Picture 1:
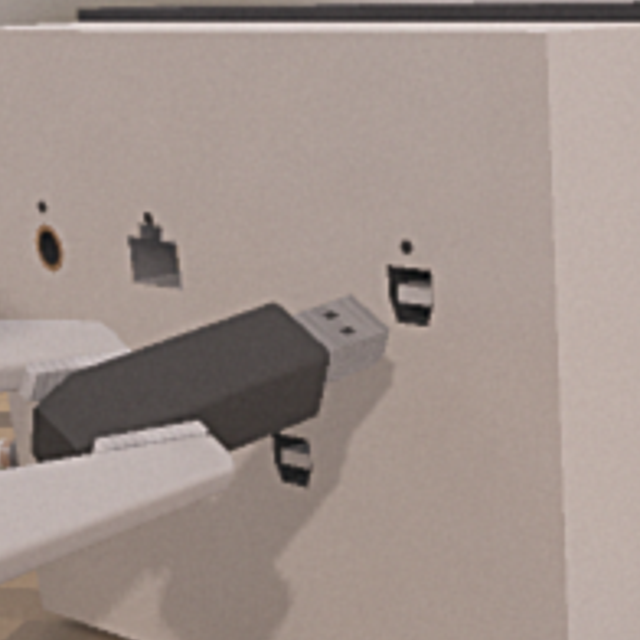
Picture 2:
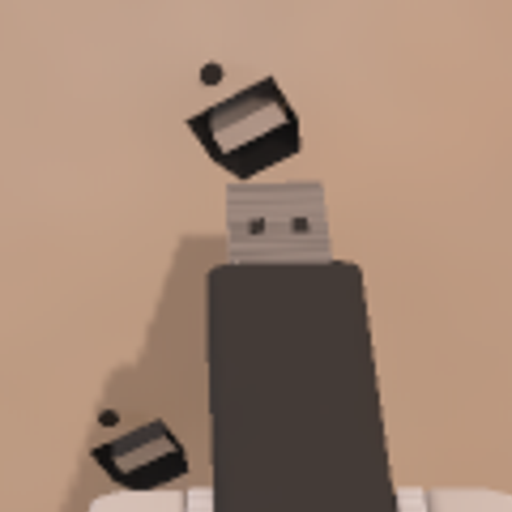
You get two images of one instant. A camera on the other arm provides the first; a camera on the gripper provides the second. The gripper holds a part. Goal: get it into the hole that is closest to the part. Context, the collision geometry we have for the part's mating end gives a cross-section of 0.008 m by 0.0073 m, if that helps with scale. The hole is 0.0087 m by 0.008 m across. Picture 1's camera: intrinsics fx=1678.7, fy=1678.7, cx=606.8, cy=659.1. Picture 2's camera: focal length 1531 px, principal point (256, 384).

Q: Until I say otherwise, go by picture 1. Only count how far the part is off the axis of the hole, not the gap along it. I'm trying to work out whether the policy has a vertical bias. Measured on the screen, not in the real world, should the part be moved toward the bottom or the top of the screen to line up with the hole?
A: Top
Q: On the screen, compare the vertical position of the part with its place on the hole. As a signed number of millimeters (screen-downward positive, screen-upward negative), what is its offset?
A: +3 mm
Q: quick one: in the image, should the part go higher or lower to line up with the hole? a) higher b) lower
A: a
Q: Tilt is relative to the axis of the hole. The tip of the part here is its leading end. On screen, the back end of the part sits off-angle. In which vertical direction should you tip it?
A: Up
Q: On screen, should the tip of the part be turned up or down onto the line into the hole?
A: down
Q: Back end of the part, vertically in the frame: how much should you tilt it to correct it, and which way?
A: 6°, up
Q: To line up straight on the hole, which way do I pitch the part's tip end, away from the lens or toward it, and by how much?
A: Away from the lens, 6°
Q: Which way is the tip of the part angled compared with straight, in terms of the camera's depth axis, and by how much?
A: Toward the camera, 6°
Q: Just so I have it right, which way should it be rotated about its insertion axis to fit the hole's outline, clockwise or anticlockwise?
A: Anticlockwise
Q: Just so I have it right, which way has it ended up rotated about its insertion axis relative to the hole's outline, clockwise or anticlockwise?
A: Clockwise
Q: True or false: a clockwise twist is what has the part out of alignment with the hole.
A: True
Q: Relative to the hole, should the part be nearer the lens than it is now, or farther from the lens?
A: Nearer
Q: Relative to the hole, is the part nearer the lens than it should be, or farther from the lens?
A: Farther
